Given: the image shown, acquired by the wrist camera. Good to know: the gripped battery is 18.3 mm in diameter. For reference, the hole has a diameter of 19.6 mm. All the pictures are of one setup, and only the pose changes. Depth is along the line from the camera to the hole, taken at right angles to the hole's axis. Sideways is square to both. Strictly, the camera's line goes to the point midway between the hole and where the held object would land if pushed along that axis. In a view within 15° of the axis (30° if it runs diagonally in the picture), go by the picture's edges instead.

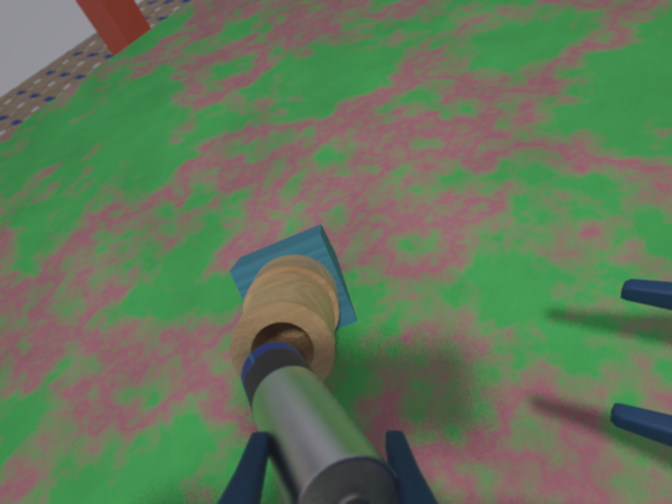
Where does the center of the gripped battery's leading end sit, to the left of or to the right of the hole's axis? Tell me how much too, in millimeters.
left, 1.3 mm
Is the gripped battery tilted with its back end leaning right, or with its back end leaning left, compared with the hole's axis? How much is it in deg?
right, 15 degrees
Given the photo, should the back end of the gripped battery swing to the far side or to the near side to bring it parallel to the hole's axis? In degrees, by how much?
far side, 10 degrees

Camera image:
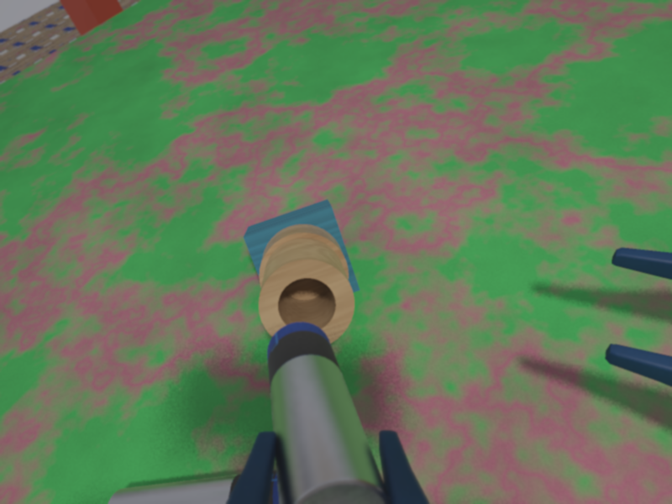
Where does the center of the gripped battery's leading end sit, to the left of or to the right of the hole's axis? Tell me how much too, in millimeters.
left, 3.3 mm
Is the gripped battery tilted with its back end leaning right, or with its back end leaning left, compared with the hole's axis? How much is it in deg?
right, 5 degrees
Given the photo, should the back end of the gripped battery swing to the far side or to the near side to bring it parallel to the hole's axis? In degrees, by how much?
near side, 1 degree

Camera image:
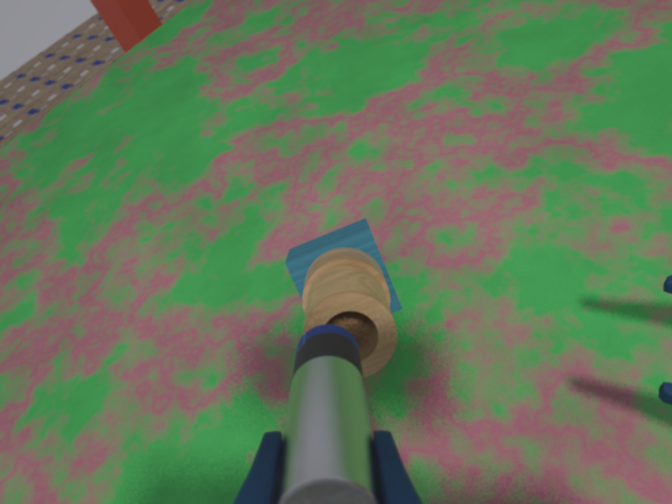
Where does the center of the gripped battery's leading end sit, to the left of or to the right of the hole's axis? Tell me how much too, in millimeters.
left, 7.2 mm
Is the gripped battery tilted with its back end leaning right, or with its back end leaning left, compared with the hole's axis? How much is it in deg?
0 degrees
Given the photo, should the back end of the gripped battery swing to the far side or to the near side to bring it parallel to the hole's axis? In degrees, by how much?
far side, 2 degrees

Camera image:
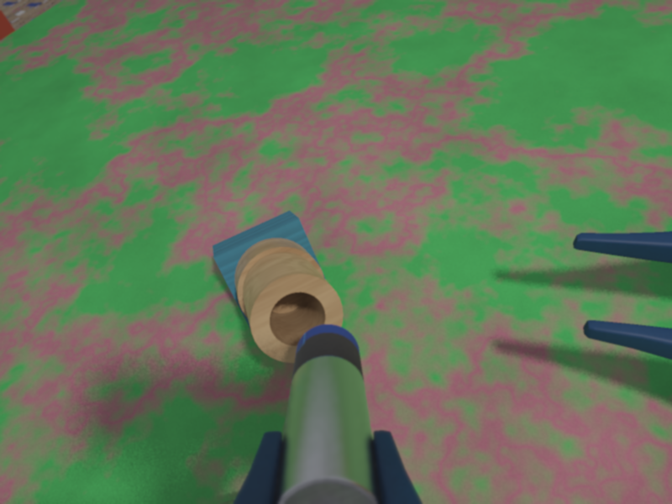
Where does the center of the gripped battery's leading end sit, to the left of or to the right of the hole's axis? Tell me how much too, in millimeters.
right, 3.0 mm
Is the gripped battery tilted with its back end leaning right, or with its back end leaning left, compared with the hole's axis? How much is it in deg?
left, 12 degrees

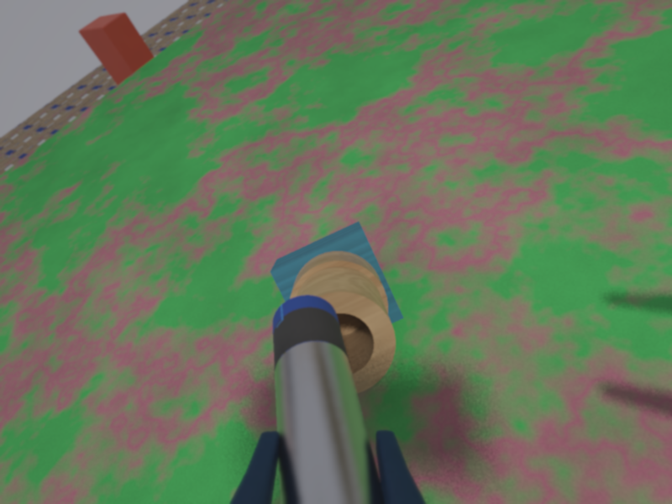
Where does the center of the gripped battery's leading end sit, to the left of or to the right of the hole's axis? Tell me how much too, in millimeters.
left, 10.5 mm
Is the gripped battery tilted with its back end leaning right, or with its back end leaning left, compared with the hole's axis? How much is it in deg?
right, 8 degrees
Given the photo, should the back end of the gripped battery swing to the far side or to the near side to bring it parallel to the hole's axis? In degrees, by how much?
near side, 16 degrees

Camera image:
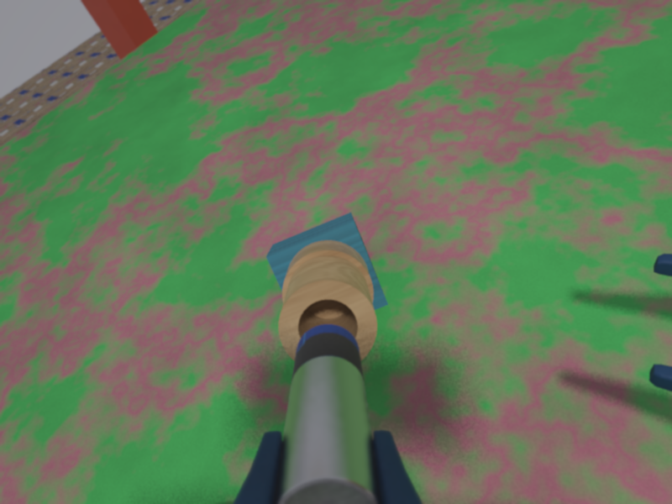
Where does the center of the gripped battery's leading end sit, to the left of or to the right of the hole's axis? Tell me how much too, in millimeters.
0.0 mm
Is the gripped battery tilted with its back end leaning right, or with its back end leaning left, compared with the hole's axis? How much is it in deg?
0 degrees
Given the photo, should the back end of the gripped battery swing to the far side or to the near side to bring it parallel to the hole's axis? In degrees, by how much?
0 degrees

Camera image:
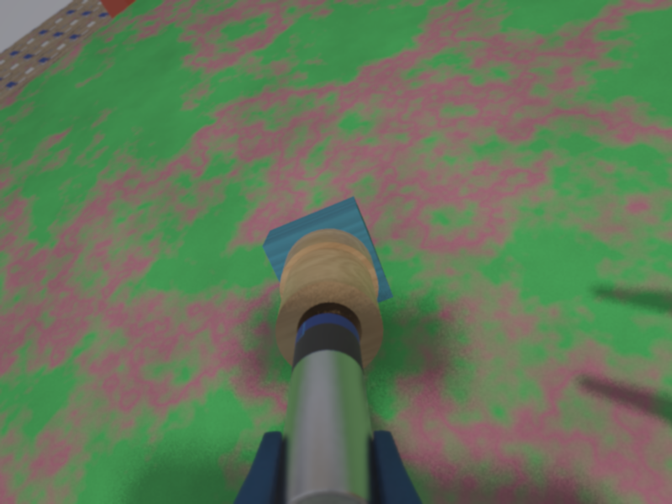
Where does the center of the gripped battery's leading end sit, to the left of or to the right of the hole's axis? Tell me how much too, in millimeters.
left, 0.5 mm
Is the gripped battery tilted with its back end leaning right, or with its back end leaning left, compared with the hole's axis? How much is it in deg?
0 degrees
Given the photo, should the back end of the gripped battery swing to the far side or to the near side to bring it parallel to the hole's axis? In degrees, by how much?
near side, 1 degree

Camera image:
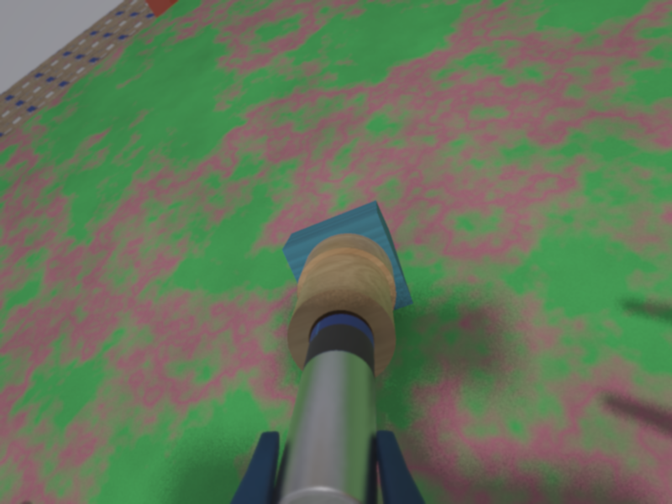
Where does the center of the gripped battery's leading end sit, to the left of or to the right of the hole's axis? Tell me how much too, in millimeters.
right, 0.3 mm
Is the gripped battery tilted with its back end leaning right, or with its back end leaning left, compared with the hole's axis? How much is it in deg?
0 degrees
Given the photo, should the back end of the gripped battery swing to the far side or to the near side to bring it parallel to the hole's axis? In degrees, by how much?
0 degrees
